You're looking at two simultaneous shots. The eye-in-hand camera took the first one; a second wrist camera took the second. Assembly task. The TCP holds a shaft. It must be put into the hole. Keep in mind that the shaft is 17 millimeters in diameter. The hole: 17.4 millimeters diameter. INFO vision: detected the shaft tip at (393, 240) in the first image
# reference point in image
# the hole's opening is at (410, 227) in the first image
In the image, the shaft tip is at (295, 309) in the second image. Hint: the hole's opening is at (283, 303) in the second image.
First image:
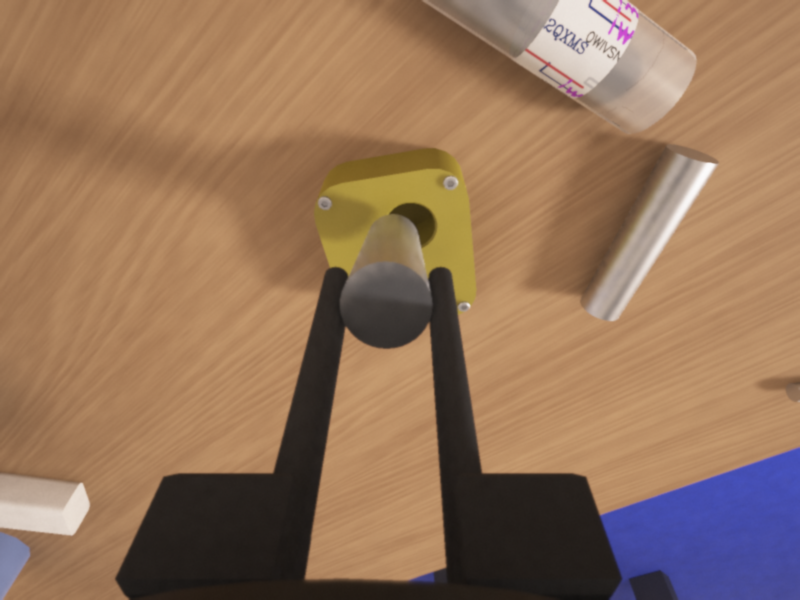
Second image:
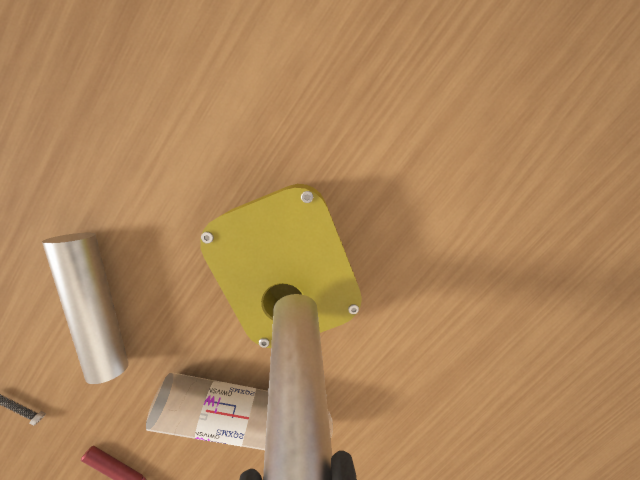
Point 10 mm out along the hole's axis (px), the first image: (410, 241)
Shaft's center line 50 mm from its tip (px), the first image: (388, 281)
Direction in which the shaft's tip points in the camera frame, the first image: [-0.01, -0.33, 0.94]
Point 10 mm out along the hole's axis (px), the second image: (281, 315)
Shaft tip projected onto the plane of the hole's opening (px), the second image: (296, 299)
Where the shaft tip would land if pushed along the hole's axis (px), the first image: (393, 228)
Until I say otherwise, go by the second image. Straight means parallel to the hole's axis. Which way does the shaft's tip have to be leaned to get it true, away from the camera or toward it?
Away
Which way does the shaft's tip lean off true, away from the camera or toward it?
Toward
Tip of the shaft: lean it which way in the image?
Right
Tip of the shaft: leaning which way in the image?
Left
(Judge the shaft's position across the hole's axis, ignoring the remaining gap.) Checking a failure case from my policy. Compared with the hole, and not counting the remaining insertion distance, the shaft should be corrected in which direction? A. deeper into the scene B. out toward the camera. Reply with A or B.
A
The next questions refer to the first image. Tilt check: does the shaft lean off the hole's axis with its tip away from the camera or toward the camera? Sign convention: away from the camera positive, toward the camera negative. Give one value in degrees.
19.2
